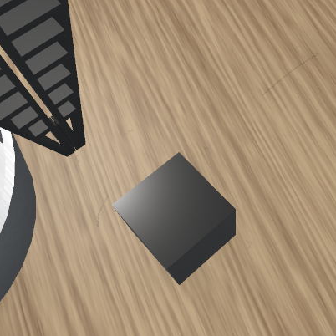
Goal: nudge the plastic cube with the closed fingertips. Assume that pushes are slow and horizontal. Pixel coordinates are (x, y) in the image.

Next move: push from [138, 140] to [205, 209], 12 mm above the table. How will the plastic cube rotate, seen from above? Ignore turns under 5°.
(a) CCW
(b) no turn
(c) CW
c
